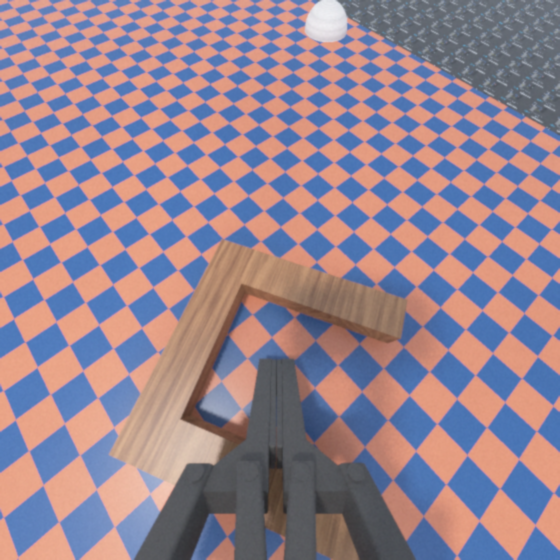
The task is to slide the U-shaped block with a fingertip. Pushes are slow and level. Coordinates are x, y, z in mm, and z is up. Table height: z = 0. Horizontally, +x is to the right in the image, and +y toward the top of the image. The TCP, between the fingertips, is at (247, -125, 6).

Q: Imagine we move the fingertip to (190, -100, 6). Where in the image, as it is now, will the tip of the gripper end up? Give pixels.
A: (161, 315)

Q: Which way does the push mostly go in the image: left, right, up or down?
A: left

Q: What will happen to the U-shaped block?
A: It slides along with almost no turn.
